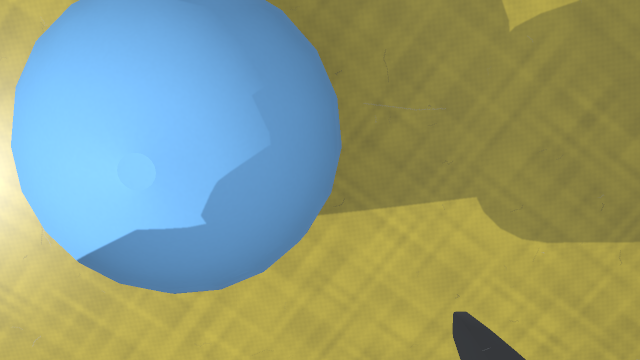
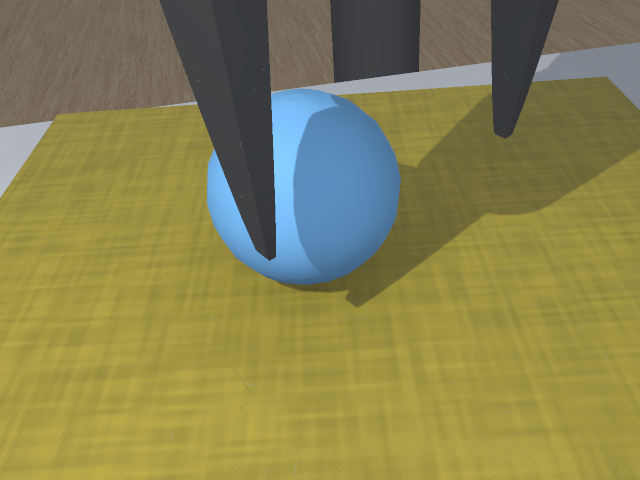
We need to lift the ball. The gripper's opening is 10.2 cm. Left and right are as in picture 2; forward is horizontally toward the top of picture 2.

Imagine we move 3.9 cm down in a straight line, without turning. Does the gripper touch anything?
No
